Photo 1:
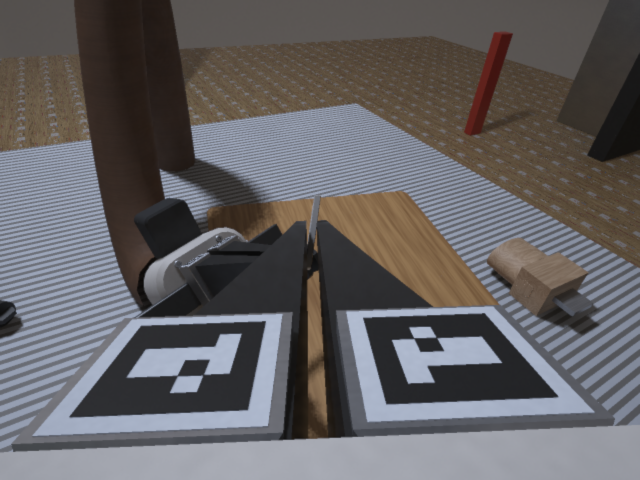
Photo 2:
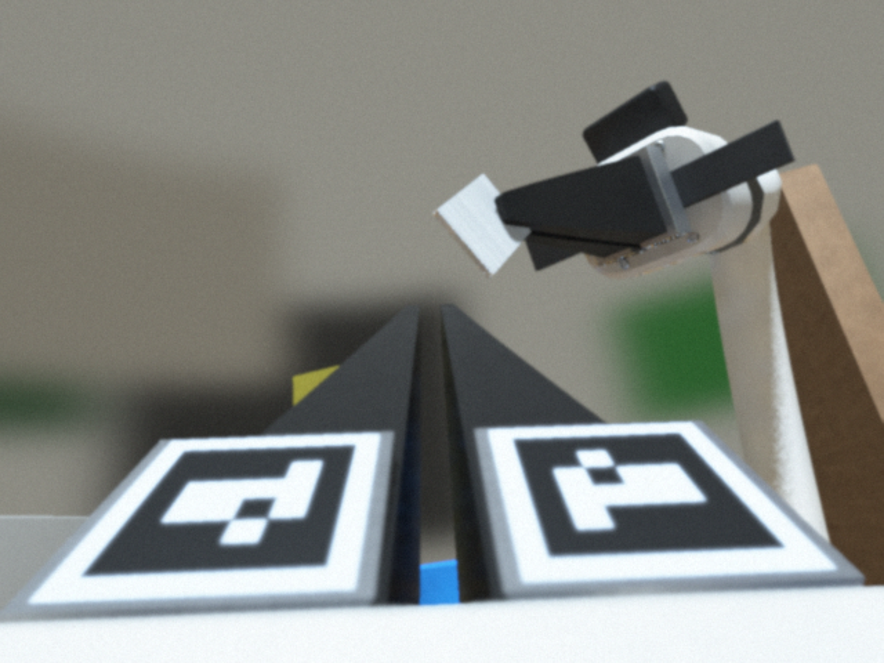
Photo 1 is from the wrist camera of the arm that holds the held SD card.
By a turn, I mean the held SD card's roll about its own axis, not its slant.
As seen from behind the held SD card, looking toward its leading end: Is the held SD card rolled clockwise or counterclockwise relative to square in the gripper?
Clockwise

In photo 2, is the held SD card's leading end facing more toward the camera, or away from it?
Toward

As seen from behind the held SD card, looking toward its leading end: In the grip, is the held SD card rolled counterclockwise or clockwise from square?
Clockwise

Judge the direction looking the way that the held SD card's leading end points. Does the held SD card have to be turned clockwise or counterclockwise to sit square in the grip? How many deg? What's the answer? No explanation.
9.4° counterclockwise

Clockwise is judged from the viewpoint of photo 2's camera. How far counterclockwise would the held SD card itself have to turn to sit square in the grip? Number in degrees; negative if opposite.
-9.4
